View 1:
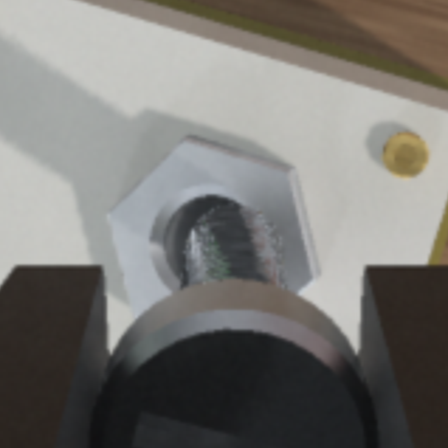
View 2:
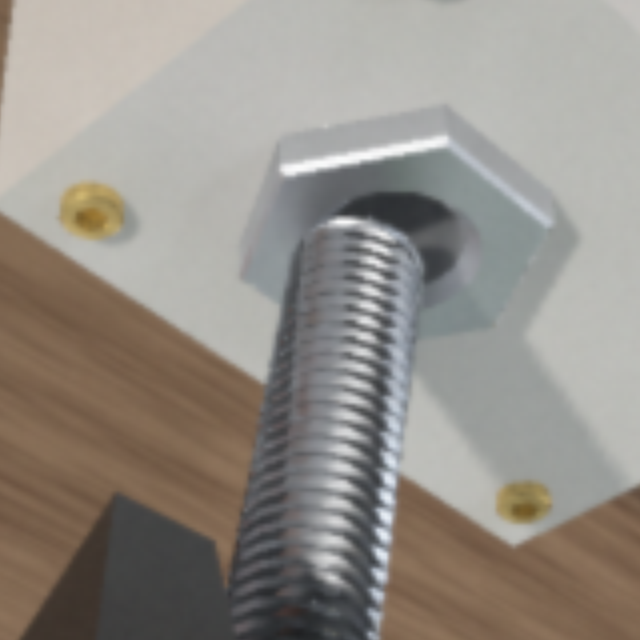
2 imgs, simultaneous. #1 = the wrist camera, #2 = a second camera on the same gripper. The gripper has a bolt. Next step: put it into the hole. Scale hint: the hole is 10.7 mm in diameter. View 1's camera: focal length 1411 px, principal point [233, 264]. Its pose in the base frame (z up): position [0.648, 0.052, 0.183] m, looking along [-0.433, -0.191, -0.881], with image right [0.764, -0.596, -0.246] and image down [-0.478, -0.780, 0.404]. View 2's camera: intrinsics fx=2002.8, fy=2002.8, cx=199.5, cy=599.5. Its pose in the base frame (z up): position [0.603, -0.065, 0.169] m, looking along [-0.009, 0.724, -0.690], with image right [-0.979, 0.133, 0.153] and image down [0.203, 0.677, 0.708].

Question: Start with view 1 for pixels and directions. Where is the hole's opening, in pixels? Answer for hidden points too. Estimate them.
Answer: [210, 246]
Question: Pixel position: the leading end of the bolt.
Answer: [233, 249]
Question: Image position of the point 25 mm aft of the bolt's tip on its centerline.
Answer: [233, 317]
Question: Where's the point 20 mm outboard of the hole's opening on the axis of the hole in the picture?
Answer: [167, 278]
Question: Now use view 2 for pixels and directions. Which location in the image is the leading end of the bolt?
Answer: [357, 268]
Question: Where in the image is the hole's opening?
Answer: [392, 254]
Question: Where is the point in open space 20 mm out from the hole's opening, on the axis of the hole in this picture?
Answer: [398, 472]
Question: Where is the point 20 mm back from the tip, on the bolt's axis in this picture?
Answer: [326, 457]
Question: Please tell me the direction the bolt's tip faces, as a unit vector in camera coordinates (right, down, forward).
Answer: [0.15, -0.73, 0.66]
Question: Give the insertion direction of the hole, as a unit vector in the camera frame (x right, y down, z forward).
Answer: [0.03, -0.84, 0.54]
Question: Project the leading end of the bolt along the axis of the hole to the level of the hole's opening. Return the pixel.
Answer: [357, 241]
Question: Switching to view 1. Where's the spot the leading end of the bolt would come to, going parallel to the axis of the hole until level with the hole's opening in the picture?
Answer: [238, 246]
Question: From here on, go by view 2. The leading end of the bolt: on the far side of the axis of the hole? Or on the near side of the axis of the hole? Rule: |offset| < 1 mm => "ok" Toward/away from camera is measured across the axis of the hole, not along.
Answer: Near side
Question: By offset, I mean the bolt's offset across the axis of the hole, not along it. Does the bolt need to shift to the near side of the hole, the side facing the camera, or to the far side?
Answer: far
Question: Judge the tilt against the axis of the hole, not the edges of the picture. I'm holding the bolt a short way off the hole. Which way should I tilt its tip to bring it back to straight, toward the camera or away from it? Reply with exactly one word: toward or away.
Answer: toward
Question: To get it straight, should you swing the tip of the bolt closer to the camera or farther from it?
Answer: closer
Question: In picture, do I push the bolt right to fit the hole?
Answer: Yes
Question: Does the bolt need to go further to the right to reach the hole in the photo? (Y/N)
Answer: Y
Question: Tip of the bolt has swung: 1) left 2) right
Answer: 2
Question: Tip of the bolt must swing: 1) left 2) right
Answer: 1
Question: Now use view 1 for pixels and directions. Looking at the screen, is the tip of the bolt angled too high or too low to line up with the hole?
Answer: Too high
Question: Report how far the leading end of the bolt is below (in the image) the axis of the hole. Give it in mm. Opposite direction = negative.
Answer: 0
